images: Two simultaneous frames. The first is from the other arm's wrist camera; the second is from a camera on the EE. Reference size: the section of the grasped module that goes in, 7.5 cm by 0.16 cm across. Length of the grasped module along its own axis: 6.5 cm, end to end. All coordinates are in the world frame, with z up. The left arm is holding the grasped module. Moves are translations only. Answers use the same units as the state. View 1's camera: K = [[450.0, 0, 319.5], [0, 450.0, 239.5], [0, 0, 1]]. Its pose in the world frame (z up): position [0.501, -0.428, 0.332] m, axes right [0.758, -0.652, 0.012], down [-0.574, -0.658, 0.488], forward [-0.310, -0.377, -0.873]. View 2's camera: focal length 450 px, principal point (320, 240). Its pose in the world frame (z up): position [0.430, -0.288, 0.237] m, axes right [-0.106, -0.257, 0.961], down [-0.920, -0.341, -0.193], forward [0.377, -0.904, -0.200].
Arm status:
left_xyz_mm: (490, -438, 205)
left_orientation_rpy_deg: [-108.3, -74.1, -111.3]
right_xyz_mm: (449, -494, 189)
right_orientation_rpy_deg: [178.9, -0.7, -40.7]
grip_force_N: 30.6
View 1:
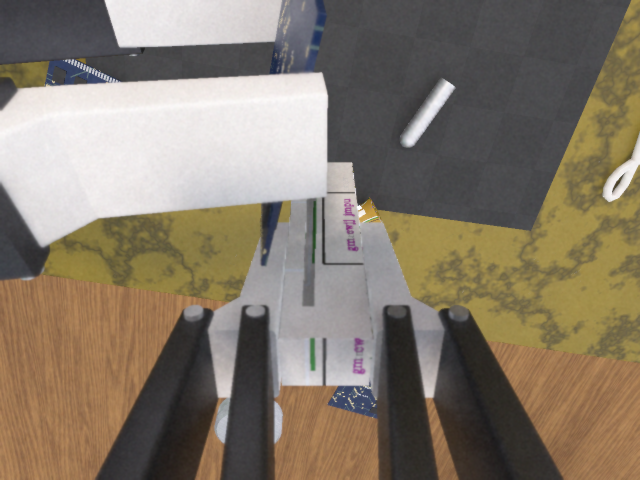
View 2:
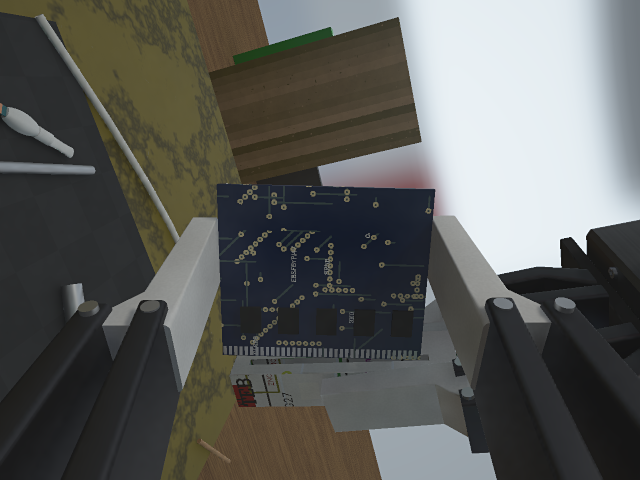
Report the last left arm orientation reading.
[-108.3, -74.1, -111.3]
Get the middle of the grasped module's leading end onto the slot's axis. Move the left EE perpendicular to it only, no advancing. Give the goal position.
(501, -448, 208)
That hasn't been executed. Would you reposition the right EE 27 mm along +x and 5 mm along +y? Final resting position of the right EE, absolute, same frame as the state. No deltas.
(476, -489, 189)
